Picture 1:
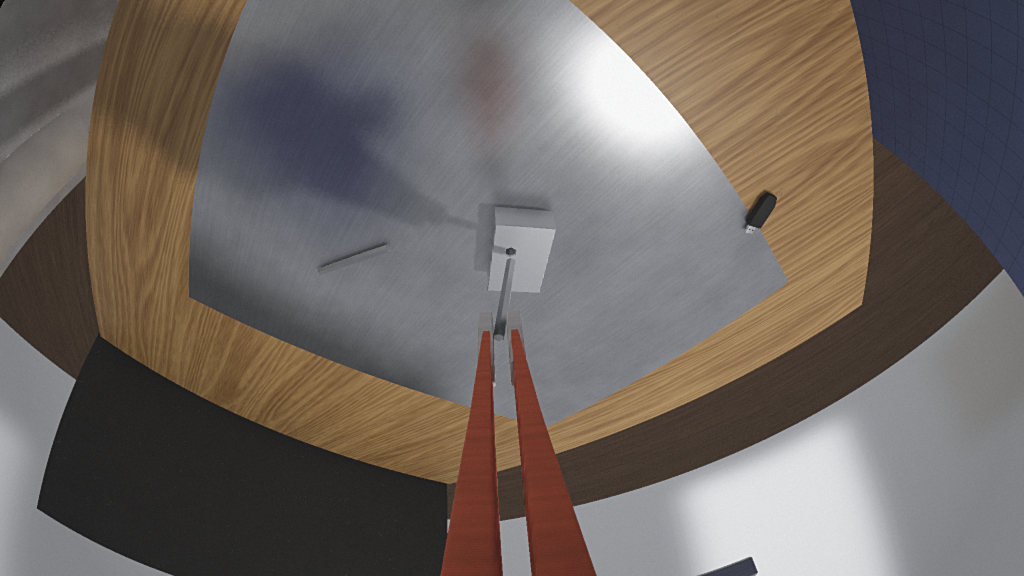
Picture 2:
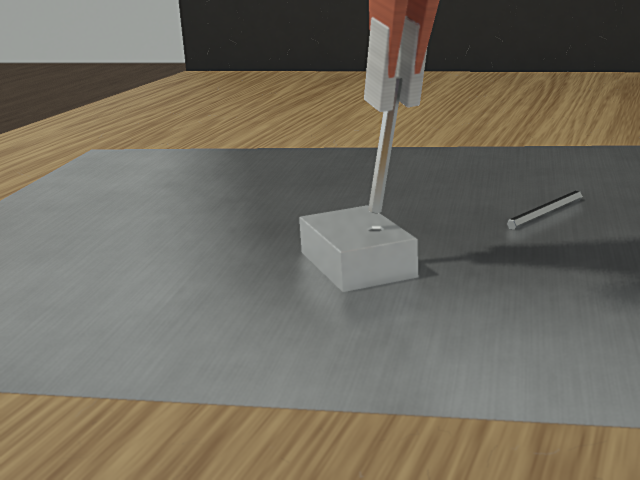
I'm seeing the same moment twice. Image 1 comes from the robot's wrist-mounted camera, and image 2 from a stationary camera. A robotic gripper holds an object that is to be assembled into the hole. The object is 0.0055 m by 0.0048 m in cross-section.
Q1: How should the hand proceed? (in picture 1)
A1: Swing the object's tail end 8.6° to the right and 6.8° further from the camera, pivoting on its tip. Twist it 7.9° clockwise, as seen from its tail end. Then slide it straight in.

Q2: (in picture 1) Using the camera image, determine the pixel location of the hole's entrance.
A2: (510, 252)

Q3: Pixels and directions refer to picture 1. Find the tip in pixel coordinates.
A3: (511, 261)

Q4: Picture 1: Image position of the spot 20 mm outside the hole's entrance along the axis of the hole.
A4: (512, 277)

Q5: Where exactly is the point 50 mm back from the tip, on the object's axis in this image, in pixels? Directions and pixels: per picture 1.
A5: (500, 326)

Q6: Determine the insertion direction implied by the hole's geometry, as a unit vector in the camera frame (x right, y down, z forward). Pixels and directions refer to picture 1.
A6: [-0.08, -0.73, 0.68]

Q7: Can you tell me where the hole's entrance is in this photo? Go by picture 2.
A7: (375, 229)

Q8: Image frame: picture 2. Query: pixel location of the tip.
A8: (374, 211)

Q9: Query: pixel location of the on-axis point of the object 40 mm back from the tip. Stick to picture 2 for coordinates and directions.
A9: (389, 118)

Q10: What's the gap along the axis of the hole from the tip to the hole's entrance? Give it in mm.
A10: 8 mm

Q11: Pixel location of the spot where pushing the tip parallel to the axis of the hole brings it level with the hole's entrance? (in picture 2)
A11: (375, 229)

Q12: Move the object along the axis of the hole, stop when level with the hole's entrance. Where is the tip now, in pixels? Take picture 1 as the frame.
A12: (510, 252)
